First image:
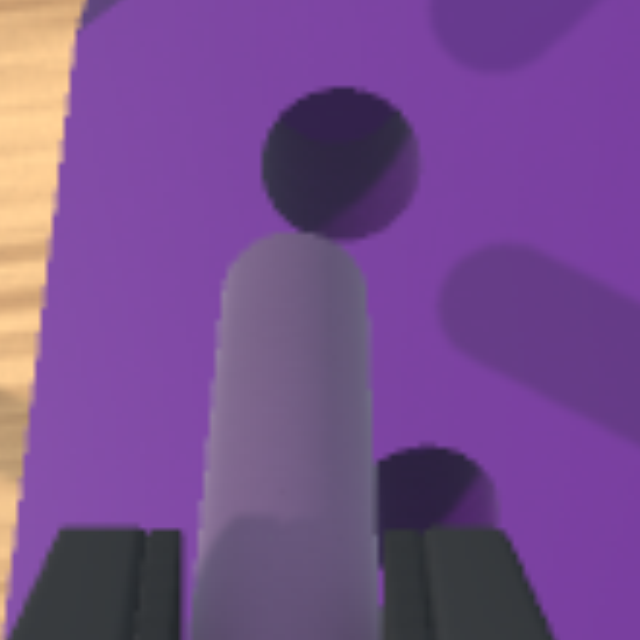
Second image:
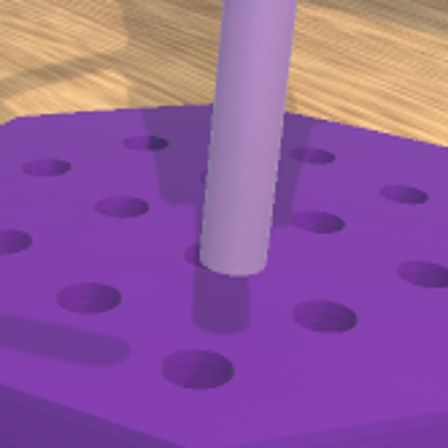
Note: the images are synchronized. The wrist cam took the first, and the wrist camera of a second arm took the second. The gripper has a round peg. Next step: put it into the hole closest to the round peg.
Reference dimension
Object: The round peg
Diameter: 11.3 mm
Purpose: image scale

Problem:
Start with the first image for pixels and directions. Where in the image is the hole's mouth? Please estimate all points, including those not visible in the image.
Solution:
(341, 165)

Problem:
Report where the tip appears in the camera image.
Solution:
(294, 299)

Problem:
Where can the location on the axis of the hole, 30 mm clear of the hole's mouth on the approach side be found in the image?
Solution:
(348, 288)

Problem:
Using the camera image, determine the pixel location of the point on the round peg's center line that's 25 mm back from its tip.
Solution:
(290, 439)

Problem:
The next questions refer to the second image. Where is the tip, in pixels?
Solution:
(232, 260)

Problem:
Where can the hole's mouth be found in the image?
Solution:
(197, 368)

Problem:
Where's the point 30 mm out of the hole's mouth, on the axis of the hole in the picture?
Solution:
(205, 216)

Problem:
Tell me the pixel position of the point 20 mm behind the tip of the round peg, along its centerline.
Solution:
(244, 149)

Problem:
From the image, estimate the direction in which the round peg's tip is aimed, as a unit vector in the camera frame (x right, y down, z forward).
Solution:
[-0.08, 0.83, 0.55]

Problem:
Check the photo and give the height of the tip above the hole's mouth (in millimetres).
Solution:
23.0

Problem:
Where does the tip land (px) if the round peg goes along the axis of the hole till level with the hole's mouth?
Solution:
(224, 375)

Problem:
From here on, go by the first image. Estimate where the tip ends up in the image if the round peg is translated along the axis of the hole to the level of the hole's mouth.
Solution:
(294, 204)

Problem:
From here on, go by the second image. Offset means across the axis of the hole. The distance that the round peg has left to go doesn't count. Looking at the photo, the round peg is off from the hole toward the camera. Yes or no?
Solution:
Yes

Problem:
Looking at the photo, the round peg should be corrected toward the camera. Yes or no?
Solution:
No

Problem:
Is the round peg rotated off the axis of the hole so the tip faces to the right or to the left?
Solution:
Left

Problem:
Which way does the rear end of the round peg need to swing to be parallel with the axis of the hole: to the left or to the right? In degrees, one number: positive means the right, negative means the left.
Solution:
-2

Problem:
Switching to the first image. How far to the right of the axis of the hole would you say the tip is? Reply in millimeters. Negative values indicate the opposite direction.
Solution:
-4.1

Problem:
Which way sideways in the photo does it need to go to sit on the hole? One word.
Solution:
right
